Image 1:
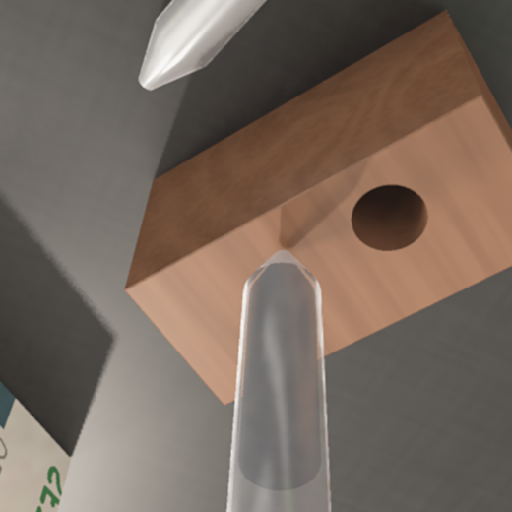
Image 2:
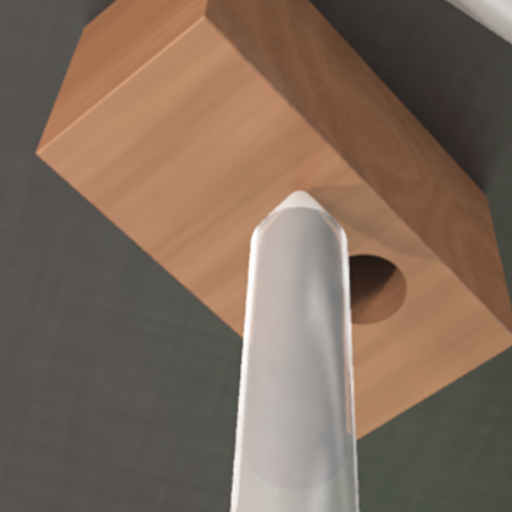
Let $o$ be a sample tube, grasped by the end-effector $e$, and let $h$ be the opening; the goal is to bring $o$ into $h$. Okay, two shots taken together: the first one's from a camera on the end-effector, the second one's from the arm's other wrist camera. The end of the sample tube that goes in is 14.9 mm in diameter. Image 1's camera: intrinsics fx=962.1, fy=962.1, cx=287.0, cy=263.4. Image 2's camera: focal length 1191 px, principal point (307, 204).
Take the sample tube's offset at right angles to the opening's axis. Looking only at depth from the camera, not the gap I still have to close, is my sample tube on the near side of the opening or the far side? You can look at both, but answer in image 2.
It's on the near side.
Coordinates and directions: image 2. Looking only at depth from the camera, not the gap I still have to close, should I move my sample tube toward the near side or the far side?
Toward the far side.
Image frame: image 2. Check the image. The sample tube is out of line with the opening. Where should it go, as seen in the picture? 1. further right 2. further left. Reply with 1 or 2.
1
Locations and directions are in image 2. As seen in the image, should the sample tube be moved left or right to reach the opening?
Right
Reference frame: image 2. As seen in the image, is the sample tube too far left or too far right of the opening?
Too far left
